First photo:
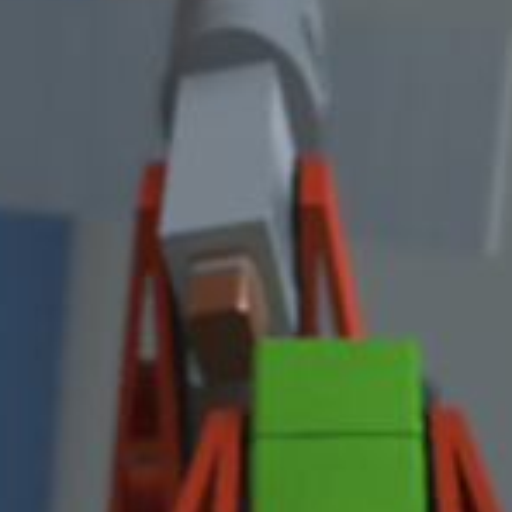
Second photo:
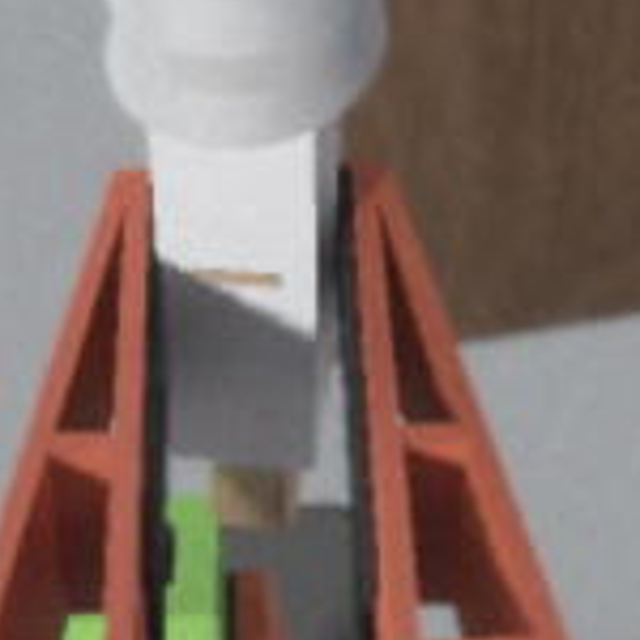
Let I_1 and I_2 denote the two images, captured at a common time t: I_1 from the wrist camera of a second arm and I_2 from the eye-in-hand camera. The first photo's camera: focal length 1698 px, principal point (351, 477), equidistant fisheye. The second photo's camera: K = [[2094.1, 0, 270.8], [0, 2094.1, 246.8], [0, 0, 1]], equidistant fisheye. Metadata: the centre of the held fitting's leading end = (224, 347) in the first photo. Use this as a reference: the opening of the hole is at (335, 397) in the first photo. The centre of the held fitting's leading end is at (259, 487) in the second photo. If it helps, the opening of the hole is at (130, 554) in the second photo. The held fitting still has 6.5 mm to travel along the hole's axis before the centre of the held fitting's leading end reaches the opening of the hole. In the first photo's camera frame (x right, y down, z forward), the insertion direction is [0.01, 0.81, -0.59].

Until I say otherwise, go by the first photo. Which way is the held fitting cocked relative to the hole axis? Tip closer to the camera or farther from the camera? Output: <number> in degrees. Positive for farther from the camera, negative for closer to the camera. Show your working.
Tip at (224, 347)
50 mm back along its center line: (242, 97)
If it were straight, that would be at (239, 28)
The difference has a component of 63.6 px farther from the camera
At about 6.36 px/mm, that's 63.6 / 6.36 = 10.0 mm
Its back end leans asin(10.0 / 50) = 12° that way, so its tip points closer to the camera
=> -12
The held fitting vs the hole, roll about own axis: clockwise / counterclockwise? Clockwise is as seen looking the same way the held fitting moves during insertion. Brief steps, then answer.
Across its tip, its midline runs from (191, 352) to (256, 343)
Matched to the hole, that would run from (190, 348) to (257, 347)
So it's rolled about 9° clockwise
=> Clockwise
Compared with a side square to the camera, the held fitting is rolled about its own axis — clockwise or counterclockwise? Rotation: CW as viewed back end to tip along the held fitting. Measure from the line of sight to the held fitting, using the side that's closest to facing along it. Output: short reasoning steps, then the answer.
Across its tip, its midline runs from (191, 352) to (256, 343)
Square to the camera, that would run from (190, 345) to (257, 350)
So it's rolled about 15° clockwise
=> Clockwise
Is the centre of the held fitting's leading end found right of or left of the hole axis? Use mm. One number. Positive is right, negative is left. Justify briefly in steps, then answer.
Tip at (224, 347), hole at (335, 397)
Gap along the axis ≈ 6.5 mm
Pushed straight in, it lands at (221, 399)
Its miss has a component of 113.8 px left
Scale that way ≈ 10.47 px/mm
Offset = 113.8 / 10.47 = 10.9 mm
=> -10.9
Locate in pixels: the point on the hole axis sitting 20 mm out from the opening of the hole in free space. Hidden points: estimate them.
(334, 246)
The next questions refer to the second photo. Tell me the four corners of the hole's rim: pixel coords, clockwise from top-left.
(90, 521), (175, 519), (172, 589), (83, 591)
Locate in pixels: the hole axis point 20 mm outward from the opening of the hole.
(116, 346)
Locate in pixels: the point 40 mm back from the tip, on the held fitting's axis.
(248, 78)
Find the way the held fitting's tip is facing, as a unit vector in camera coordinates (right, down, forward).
[0.02, 0.78, 0.63]
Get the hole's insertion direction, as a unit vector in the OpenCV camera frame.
[0.02, 0.89, 0.46]
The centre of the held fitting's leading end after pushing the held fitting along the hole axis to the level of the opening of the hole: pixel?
(261, 551)
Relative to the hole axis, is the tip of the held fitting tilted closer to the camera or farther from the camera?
Farther
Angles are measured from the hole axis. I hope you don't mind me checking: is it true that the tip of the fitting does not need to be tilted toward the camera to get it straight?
No
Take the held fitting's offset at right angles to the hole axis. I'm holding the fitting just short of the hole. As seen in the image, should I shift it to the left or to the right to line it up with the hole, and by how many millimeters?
To the left, 10.9 mm
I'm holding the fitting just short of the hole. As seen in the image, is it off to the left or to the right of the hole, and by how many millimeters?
To the right, 10.9 mm
